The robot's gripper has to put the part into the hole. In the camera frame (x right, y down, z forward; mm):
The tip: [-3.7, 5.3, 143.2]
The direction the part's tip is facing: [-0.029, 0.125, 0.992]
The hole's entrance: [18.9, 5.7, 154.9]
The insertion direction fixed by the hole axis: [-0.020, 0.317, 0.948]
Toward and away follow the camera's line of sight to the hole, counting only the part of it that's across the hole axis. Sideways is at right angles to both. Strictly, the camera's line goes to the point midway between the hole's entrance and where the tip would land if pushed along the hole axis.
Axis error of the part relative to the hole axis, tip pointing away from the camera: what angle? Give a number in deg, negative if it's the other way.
+11
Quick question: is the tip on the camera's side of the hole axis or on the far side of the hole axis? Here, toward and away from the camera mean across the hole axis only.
camera's side
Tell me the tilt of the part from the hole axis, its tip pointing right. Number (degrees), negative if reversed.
-3
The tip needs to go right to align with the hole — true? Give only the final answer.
yes
